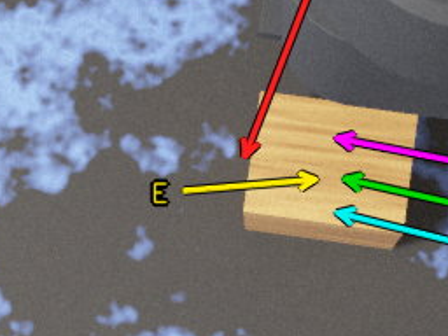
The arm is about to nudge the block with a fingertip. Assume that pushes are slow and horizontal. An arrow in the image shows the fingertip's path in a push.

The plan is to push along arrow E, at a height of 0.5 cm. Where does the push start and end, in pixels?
From (184, 190) to (315, 179)

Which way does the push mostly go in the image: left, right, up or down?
right

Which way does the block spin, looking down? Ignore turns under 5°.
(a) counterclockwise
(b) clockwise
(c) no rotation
c
